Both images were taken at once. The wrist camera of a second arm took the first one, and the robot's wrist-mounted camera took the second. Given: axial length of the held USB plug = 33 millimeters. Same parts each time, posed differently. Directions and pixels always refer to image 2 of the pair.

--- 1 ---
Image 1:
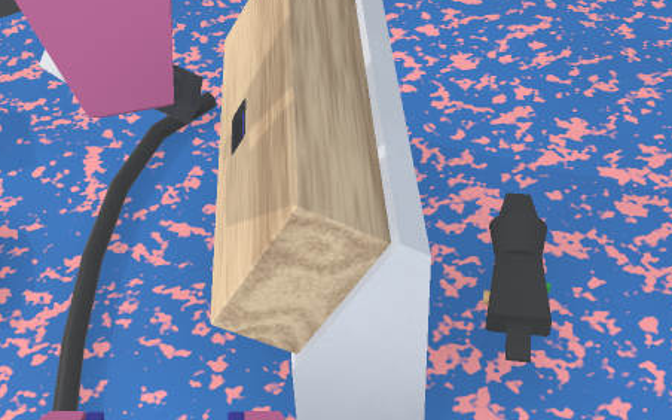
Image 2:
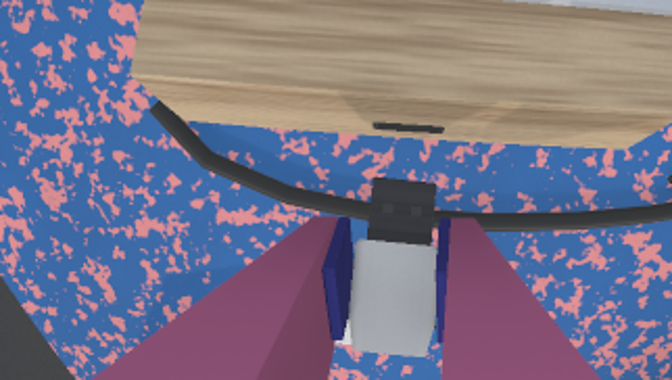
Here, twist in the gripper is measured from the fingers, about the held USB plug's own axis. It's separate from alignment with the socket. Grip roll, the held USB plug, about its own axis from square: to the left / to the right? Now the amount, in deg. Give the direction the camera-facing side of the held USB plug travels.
Right, 7.1°
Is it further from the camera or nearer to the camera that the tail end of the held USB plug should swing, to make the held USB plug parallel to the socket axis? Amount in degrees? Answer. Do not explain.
Nearer, 0.5°
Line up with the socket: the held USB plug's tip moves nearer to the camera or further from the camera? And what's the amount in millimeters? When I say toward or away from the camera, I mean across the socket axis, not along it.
Further, 1.9 mm
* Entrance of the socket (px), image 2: [408, 127]

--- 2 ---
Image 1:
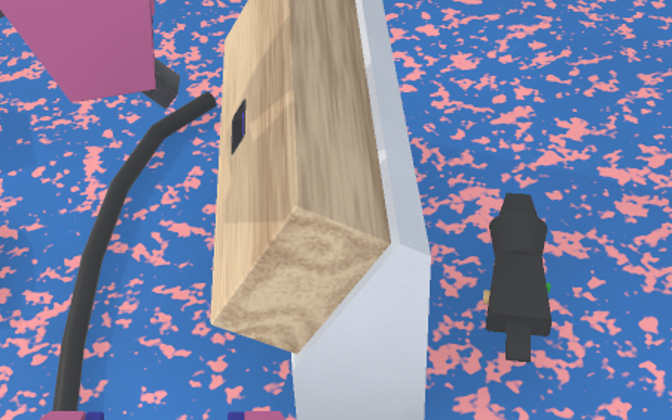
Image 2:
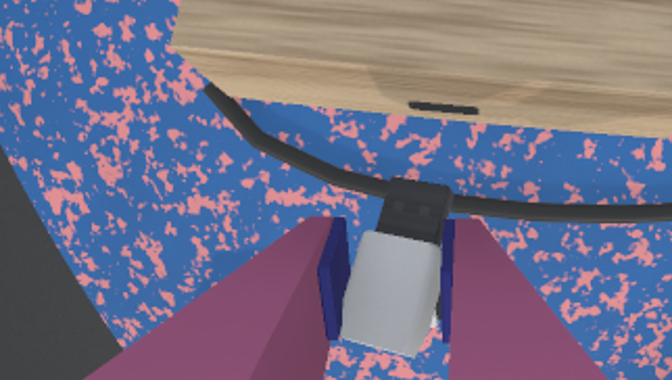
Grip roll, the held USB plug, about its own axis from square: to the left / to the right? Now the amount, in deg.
Left, 13.3°
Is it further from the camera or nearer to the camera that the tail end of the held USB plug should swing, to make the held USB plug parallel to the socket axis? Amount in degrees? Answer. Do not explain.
Further, 9.1°
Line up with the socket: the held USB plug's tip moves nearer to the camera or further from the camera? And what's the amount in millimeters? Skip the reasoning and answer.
Nearer, 0.2 mm
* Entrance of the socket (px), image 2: [443, 108]
